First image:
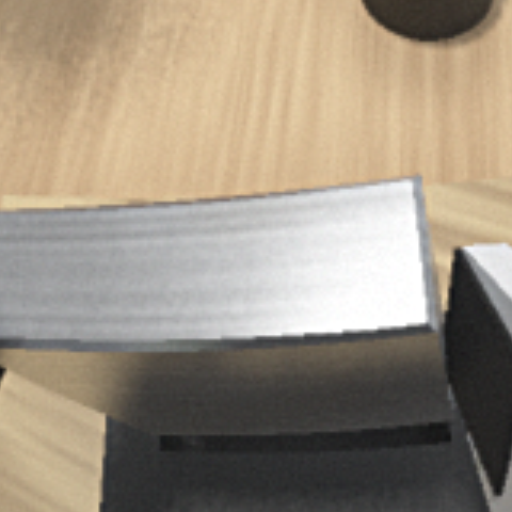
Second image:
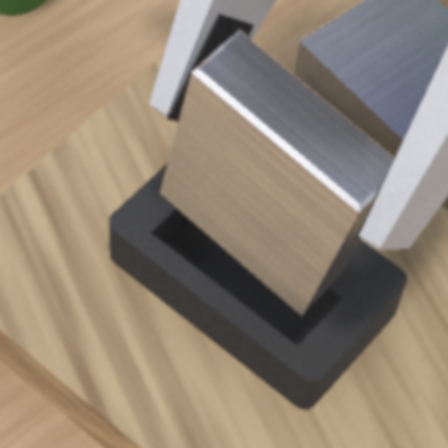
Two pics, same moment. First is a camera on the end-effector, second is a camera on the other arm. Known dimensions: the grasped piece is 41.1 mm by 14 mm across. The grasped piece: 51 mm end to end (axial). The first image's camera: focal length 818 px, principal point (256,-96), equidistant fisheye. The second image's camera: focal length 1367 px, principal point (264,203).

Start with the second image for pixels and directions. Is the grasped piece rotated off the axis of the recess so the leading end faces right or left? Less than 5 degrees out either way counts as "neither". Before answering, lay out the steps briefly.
Leading end at (250,234)
50 mm back along its center line: (297,120)
If it were straight, that would be at (268,98)
The difference has a component of 31.2 px right
At about 5.32 px/mm, that's 31.2 / 5.32 = 5.9 mm
Its top leans asin(5.9 / 50) = 7° that way, so its leading end points left
Final answer: left

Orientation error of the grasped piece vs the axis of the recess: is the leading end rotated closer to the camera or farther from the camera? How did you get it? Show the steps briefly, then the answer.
Leading end at (250,234)
50 mm back along its center line: (297,120)
If it were straight, that would be at (268,98)
The difference has a component of 16.3 px closer to the camera
At about 4.27 px/mm, that's 16.3 / 4.27 = 3.8 mm
Its top leans asin(3.8 / 50) = 4° that way, so its leading end points farther from the camera
Final answer: farther

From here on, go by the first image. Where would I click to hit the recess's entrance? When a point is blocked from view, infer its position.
(303,402)

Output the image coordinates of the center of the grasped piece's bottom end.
(299,386)

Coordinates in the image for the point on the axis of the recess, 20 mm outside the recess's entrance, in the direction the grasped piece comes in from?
(296,376)

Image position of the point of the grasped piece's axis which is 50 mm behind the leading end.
(184,275)

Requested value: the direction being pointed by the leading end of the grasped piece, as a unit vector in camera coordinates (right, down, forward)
[0.24, 0.69, 0.68]

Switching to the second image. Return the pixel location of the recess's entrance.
(245,265)

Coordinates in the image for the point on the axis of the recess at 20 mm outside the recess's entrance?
(252,218)

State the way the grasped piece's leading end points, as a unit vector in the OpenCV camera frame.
[-0.19, 0.45, 0.87]

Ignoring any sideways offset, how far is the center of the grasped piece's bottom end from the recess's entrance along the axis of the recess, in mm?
13.3 mm

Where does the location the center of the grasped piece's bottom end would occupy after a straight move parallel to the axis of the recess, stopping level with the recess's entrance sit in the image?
(245,264)

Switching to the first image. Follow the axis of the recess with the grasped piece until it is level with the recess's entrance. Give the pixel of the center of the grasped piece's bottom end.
(303,402)

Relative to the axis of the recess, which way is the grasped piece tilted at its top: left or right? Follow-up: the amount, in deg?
left, 8 degrees

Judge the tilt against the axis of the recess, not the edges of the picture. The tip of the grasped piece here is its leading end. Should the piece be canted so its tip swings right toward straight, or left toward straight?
Left
